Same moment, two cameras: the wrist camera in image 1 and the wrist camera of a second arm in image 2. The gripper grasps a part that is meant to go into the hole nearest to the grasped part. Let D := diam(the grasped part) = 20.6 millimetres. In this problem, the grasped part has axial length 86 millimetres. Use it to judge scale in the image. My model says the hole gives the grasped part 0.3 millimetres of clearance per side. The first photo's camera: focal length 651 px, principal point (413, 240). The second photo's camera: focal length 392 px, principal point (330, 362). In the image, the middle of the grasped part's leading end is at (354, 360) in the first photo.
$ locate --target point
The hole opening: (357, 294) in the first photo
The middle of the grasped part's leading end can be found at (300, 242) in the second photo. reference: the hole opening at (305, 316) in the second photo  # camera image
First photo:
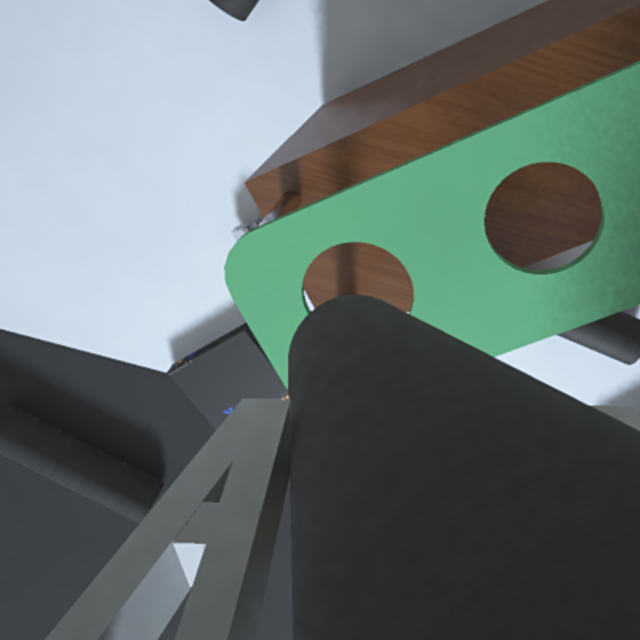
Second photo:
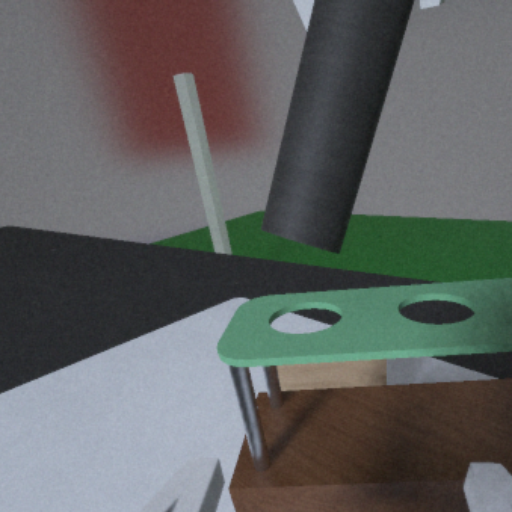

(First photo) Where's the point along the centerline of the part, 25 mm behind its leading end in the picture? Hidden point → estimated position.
(376, 394)
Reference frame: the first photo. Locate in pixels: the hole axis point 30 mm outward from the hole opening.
(333, 386)
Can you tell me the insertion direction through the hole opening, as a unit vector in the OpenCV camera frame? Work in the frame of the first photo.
[0.04, -0.36, 0.93]
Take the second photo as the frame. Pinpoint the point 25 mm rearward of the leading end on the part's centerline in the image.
(329, 135)
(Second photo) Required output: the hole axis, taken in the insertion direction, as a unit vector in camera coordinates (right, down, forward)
[0.09, 0.85, 0.52]
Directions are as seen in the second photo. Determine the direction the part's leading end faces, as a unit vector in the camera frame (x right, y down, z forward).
[-0.29, 0.92, 0.28]
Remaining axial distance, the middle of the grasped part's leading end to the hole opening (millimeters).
21.4 mm
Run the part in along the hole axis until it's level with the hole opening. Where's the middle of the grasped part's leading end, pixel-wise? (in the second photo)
(310, 318)
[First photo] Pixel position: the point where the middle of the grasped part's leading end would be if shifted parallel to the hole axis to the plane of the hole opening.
(368, 299)
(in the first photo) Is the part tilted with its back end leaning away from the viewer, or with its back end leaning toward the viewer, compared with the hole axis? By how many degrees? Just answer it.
25 degrees toward
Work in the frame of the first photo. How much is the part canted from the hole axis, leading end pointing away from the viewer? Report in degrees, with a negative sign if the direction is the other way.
+25
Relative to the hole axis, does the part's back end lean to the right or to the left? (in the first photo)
right
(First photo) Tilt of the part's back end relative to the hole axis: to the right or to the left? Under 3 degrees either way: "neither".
right
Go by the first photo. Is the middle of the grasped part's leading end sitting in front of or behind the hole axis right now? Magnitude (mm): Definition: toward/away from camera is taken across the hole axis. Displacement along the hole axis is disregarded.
0.5 mm behind
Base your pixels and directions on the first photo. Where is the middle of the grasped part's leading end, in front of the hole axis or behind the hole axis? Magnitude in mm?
0.5 mm behind
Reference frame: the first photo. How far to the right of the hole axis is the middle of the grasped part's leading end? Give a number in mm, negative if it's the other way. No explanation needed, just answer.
+2.2
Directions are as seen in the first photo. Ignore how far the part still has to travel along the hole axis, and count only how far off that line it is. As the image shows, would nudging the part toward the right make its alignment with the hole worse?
Yes
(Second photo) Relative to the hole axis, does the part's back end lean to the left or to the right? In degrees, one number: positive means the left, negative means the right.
-23
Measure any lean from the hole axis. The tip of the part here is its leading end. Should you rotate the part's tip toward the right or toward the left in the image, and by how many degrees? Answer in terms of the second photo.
Toward the right, 23°
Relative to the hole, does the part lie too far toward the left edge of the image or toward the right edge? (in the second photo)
It lies too far toward the right edge.
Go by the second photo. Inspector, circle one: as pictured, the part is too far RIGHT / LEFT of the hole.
Right
